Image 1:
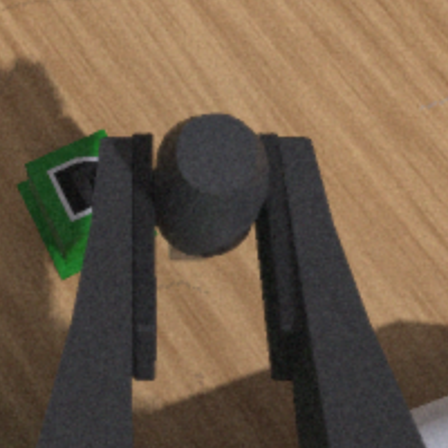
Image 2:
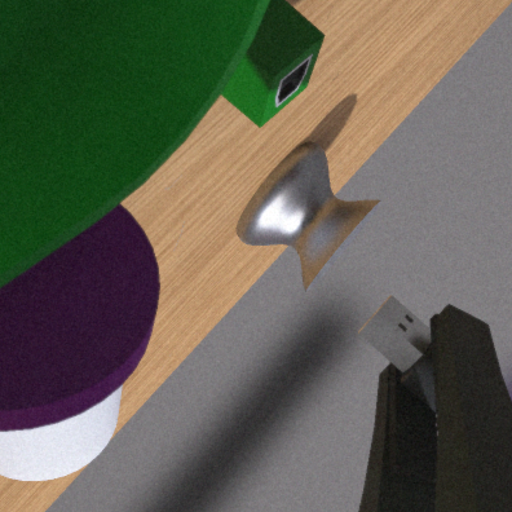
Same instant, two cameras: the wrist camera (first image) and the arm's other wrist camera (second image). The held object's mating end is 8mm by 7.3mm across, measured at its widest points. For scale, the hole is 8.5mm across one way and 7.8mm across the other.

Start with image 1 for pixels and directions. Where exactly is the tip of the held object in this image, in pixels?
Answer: x=197, y=229
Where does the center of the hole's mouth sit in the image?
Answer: x=84, y=184
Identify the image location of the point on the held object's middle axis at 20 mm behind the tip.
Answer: x=208, y=185
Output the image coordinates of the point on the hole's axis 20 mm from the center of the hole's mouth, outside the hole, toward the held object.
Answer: x=80, y=140
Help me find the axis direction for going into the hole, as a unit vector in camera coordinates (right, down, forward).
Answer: [-0.01, 0.38, 0.92]
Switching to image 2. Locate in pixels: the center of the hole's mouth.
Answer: x=291, y=82
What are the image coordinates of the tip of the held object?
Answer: x=373, y=314
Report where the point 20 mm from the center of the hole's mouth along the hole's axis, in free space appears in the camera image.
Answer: x=369, y=150
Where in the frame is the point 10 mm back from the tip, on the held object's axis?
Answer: x=411, y=349
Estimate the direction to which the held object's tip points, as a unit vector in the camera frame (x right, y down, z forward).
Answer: [-0.75, -0.66, -0.04]
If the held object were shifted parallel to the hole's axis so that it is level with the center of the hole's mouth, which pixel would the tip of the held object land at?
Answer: x=202, y=172
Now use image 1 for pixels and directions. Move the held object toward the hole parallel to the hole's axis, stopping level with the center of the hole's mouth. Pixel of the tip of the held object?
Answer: x=178, y=304
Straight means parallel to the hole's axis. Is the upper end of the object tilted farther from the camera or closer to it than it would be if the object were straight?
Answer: closer
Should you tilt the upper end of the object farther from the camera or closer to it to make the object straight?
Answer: farther
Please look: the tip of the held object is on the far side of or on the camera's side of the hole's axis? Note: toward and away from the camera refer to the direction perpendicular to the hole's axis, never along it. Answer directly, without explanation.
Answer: camera's side
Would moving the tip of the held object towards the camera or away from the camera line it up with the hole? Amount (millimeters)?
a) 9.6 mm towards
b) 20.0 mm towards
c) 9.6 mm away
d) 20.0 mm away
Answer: d
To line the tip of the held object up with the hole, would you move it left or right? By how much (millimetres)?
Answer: 16.6 mm left
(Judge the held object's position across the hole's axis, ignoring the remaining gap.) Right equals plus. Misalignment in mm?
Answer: 16.6 mm
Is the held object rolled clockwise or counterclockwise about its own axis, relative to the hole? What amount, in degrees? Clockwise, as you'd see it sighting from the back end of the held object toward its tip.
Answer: 26.4 deg clockwise
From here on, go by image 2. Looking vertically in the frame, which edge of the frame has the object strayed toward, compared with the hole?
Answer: The bottom edge
